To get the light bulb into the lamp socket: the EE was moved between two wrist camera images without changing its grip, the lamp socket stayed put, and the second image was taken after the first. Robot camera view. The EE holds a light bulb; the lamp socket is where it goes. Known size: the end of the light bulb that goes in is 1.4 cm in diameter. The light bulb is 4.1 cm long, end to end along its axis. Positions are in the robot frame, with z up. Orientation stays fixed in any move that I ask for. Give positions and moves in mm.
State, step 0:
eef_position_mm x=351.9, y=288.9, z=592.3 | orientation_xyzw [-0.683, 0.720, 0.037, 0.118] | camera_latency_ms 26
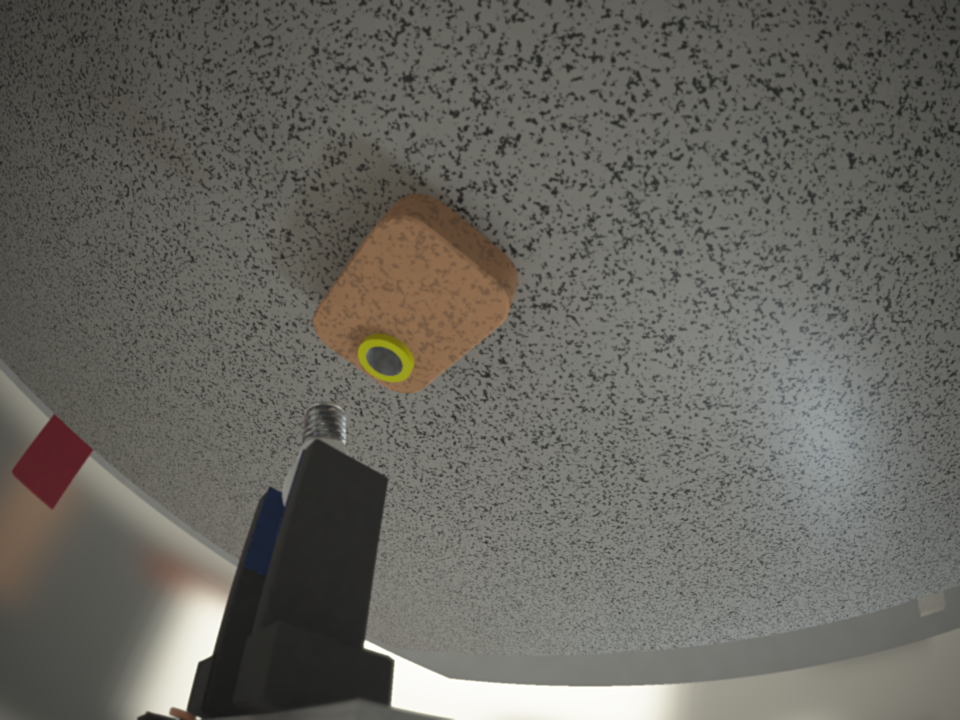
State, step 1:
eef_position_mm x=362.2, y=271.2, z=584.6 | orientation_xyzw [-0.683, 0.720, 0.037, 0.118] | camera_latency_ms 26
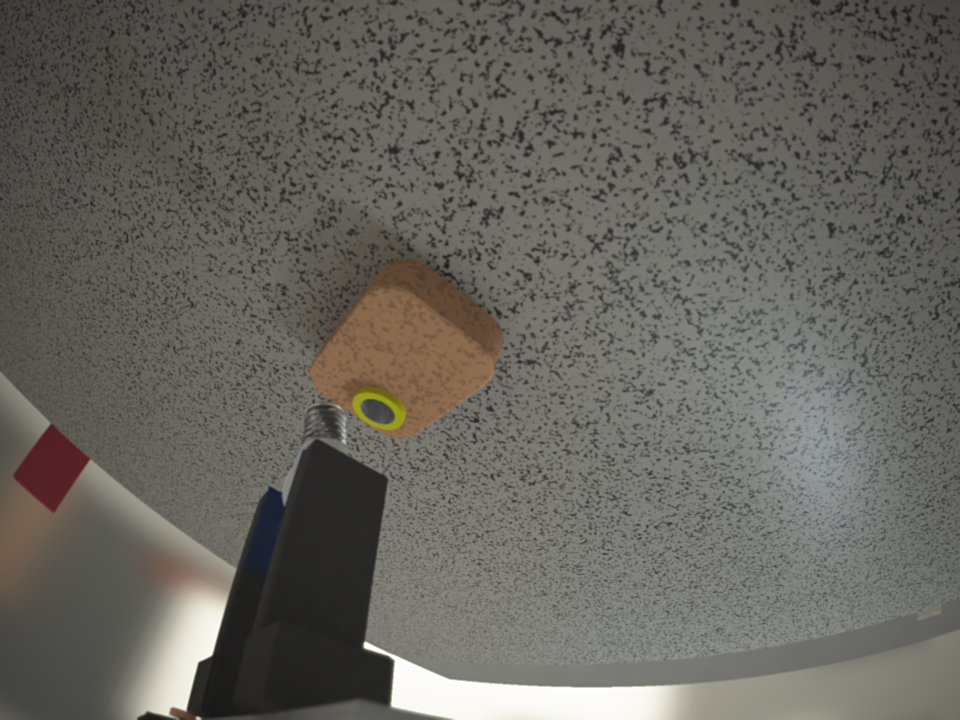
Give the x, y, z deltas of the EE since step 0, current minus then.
x=10.3, y=-17.7, z=-7.7
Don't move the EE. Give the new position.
x=362.2, y=271.2, z=584.6
